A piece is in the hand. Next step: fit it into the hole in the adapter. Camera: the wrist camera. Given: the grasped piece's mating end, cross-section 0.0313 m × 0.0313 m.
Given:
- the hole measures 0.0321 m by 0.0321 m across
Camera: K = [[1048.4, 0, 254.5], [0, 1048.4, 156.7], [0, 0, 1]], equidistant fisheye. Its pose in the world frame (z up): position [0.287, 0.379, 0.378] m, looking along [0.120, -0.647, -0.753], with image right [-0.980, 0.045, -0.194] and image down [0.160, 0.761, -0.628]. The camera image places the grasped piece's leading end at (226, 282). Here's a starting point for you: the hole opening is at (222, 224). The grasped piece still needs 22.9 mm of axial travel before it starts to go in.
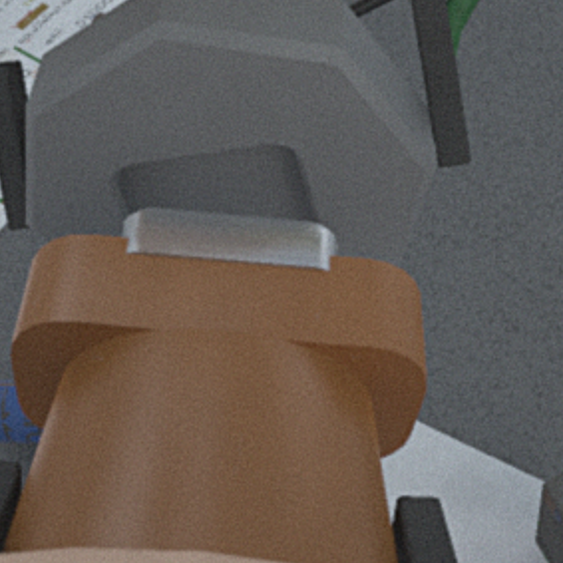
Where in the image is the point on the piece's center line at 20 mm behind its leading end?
(217, 386)
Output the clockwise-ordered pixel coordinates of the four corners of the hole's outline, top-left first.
(108, 172), (291, 144), (328, 272), (164, 293)
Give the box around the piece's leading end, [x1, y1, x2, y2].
[130, 205, 333, 348]
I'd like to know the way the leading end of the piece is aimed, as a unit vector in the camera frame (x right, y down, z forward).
[0.05, -0.67, 0.75]
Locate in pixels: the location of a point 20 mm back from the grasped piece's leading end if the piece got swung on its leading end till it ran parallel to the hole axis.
(217, 386)
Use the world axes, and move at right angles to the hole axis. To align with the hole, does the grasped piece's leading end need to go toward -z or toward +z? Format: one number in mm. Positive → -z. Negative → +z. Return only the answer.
10
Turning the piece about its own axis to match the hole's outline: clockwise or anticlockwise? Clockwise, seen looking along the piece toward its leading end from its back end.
Anticlockwise
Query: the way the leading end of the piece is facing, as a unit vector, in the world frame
[-0.06, -0.99, -0.15]
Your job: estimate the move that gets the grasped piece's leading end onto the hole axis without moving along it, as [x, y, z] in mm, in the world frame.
[4.3, 1.2, -9.9]
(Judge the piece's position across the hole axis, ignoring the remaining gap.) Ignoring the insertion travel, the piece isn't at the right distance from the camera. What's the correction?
Move it farther from the camera.
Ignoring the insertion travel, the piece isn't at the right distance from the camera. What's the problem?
It's too close to the camera.
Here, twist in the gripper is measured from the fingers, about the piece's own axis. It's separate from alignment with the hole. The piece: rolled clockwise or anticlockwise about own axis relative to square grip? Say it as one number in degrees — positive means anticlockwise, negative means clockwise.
0
